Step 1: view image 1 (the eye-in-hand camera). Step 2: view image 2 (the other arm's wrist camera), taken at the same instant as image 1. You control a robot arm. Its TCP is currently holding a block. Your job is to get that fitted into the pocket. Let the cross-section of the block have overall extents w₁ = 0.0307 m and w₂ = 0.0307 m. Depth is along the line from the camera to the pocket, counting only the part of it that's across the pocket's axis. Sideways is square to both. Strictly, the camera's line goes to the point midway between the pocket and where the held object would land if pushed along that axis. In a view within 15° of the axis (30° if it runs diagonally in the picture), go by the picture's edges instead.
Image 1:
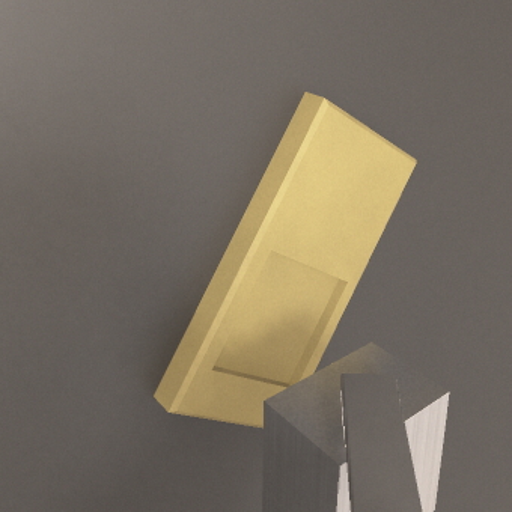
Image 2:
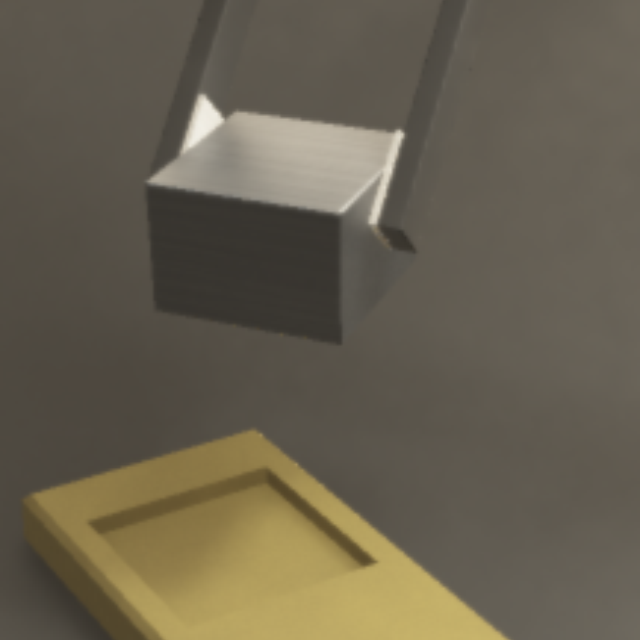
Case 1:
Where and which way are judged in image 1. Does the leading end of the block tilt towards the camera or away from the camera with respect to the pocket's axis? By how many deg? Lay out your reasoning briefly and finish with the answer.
If it were straight, the block would be seen about 56° from end-on
It's seen about 59° from end-on
Its rear end leans 59 - 56 = 3° away from the camera, so its leading end points towards the camera
Answer: Towards, 3°
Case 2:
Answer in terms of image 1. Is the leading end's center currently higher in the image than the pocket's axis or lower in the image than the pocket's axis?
Lower
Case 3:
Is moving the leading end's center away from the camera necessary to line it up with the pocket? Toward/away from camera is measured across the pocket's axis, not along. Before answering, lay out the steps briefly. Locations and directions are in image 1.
Image 1: leading end at [317, 428], pocket at [283, 323]
Image 2: leading end at [288, 285], pocket at [230, 541]
Let g be the gap along the axis, d the offset away from image 1's camera, and s the offset downward in image 1
s ≈ 14.5 mm
In image 1 it looks 18.2 mm out along the axis: 0.76 g + 0.64 d - 0.03 s = 18.2
In image 2 it looks 9.4 mm across the axis (right is positive): -0.96 d - 0.26 s = 9.4
Solving: g = 36.1 mm, d = -13.7 mm
Answer: Yes
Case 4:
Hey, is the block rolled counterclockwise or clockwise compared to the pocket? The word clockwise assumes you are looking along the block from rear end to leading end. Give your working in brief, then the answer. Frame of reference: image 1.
Across its leading end, its midline runs from [262, 462] to [366, 398]
Matched to the pocket, that would run from [273, 421] to [356, 434]
So it's rolled about 34° counterclockwise
Answer: Counterclockwise
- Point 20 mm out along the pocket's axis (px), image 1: [335, 360]
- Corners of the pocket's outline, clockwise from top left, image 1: [271, 250], [347, 282], [295, 389], [211, 370]
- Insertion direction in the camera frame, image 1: [-0.59, -0.26, 0.76]
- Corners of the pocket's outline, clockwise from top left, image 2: [86, 521], [266, 466], [378, 562], [187, 628]
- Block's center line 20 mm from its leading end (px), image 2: [284, 164]
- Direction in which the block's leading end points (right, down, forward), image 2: [0.02, 0.84, 0.55]
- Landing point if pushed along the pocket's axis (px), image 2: [285, 482]
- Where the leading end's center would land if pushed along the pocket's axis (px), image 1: [222, 348]
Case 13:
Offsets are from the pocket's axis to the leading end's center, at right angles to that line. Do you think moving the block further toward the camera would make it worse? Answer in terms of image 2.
No
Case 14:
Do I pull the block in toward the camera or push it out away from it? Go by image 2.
Pull it in toward the camera, 17.8 mm.
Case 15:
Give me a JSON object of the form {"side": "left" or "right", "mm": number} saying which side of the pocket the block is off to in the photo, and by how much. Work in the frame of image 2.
{"side": "right", "mm": 9.0}
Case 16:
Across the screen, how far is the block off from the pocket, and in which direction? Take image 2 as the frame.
9.0 mm to the right
